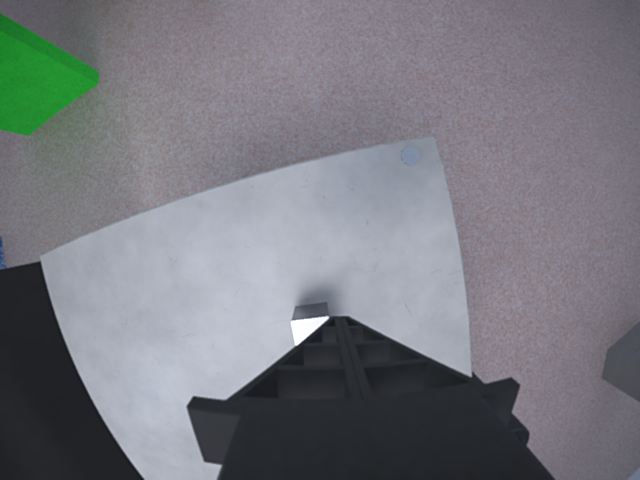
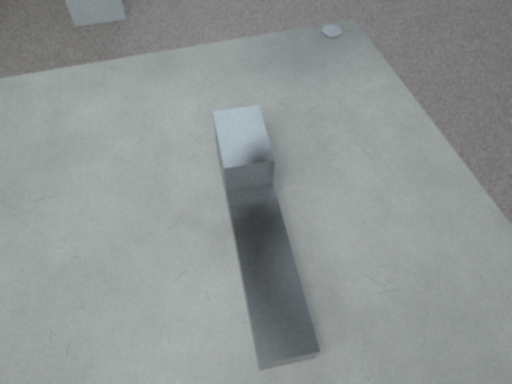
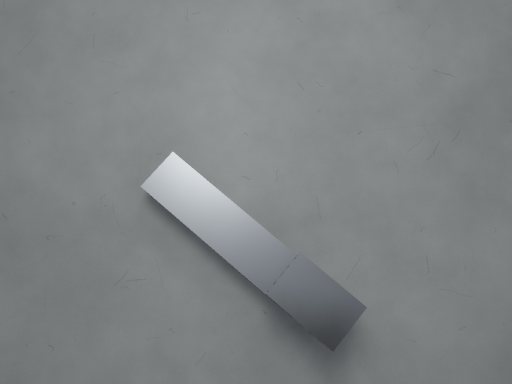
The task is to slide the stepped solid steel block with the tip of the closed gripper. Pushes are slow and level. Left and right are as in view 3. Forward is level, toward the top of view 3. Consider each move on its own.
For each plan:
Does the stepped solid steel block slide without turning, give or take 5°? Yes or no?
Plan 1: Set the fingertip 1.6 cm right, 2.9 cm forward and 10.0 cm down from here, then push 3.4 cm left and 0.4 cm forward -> No
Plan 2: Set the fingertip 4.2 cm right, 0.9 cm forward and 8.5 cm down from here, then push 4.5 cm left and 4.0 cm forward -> Yes
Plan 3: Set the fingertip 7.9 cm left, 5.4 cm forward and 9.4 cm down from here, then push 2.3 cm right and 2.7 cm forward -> No
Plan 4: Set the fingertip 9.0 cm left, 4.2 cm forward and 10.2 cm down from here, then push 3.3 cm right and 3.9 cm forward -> No
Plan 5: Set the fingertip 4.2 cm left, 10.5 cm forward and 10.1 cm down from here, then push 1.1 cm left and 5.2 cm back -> No
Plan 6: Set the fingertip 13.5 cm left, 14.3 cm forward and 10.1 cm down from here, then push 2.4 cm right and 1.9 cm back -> Yes
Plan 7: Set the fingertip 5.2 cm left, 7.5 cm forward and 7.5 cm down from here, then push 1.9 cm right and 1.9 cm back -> Yes
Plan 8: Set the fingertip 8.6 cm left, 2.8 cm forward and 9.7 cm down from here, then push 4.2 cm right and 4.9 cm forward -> No
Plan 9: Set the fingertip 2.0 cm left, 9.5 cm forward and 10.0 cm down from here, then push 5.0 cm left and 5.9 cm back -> No
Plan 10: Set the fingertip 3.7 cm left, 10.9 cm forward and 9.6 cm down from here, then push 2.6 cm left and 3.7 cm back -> No
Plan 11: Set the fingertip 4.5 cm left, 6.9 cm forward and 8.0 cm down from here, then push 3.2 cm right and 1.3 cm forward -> Yes
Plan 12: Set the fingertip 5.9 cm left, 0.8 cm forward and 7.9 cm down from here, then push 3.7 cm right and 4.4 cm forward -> No
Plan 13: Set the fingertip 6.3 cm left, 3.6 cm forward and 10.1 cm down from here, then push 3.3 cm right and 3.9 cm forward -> No
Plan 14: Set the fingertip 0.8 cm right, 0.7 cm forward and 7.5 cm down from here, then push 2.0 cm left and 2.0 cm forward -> Yes
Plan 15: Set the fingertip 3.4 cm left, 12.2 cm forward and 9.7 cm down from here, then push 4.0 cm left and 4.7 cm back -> No
